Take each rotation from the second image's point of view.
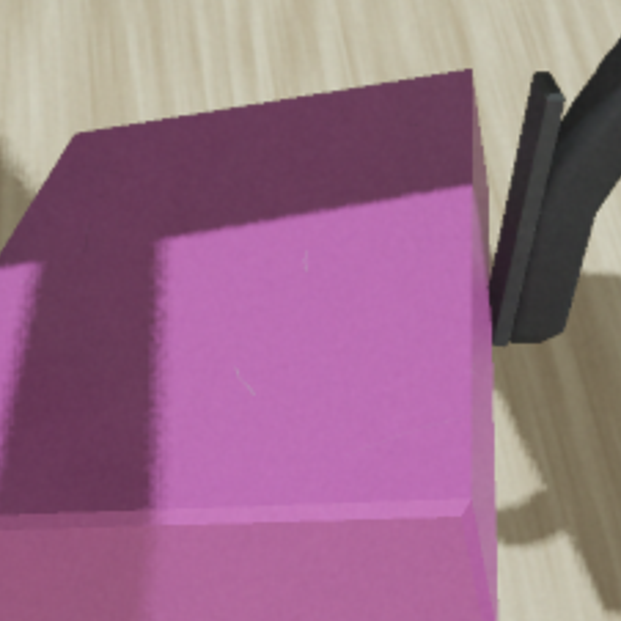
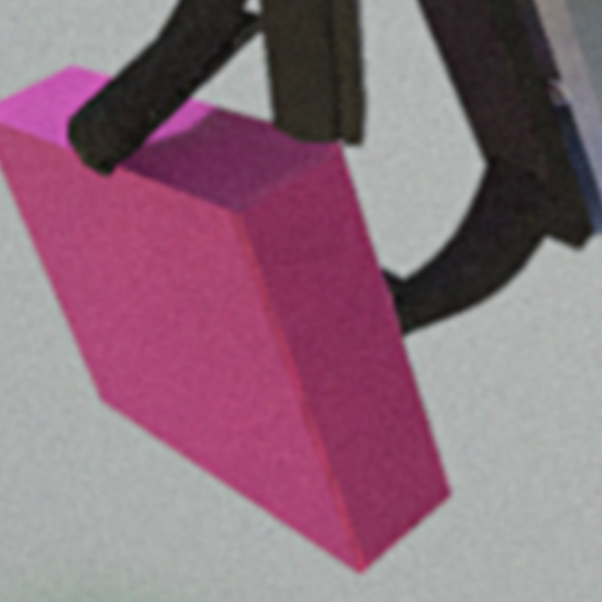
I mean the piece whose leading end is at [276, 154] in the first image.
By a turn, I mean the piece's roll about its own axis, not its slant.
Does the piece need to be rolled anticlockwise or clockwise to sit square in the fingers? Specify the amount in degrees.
anticlockwise, 16°
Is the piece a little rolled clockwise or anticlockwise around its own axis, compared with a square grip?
clockwise
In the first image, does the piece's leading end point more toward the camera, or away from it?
away
